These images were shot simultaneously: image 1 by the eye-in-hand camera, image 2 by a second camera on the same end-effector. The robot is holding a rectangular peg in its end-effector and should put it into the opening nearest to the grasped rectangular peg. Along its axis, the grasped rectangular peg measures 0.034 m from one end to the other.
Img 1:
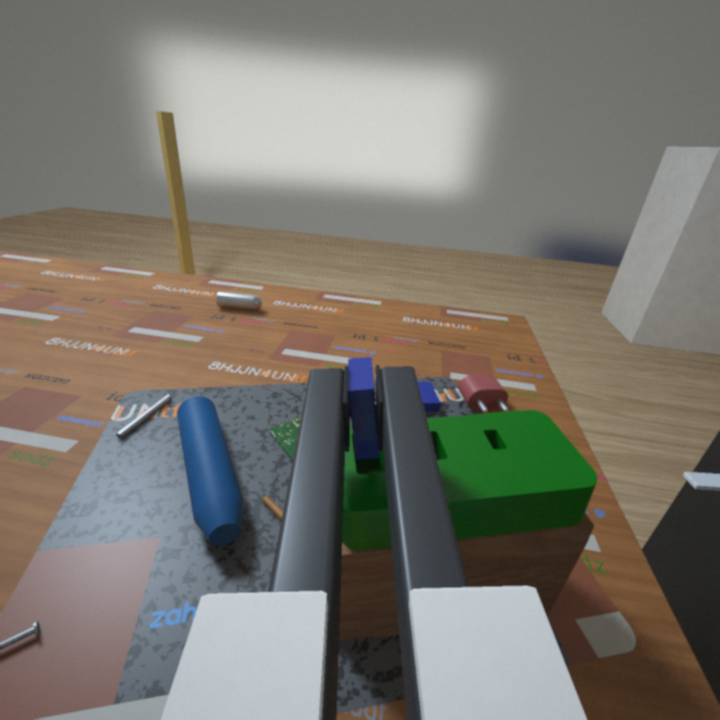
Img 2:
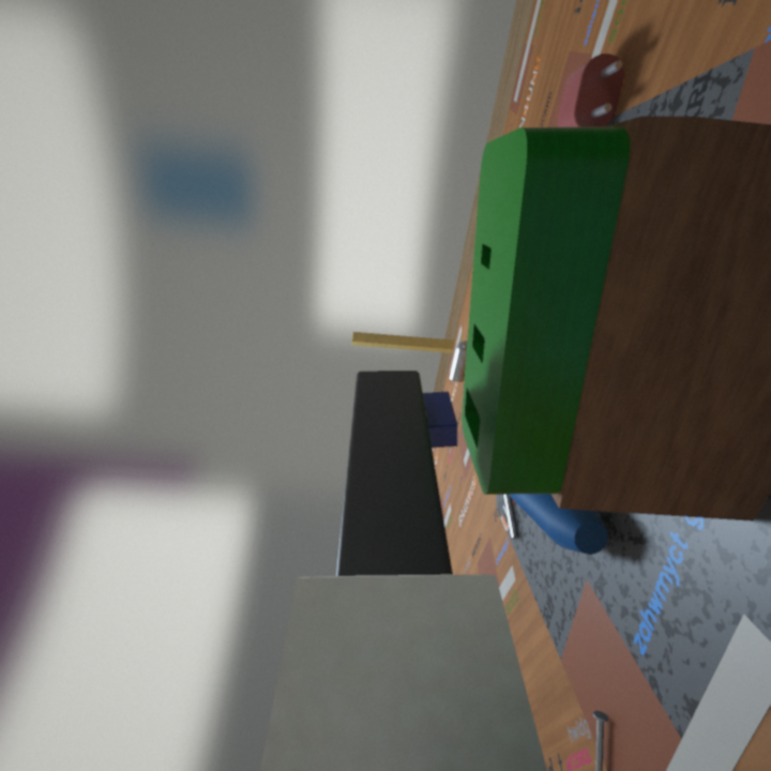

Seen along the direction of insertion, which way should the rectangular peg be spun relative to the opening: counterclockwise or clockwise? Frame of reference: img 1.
It should be spun counterclockwise.
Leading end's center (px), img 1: (367, 439)
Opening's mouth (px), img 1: (368, 451)
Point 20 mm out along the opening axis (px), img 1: (367, 415)
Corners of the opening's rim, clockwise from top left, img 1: (351, 432), (378, 430), (388, 471), (356, 475)
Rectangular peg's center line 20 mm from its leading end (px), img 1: (363, 401)
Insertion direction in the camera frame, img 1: [0.03, 0.87, 0.50]
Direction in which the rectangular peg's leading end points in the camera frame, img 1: [0.09, 0.86, 0.50]
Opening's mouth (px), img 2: (471, 416)
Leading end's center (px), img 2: (452, 417)
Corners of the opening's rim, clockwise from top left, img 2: (466, 385), (480, 418), (477, 450), (464, 414)
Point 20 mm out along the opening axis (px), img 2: (418, 416)
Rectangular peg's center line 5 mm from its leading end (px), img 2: (439, 418)
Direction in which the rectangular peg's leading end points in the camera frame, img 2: [1.00, -0.06, -0.02]
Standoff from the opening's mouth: 7.0 mm
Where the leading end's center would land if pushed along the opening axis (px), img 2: (471, 417)
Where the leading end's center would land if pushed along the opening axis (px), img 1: (367, 451)

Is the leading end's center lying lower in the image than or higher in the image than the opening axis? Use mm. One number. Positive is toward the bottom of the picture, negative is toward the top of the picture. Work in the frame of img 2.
0.4

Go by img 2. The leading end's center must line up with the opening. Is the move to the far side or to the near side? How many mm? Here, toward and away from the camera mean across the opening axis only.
Near side, 0.3 mm
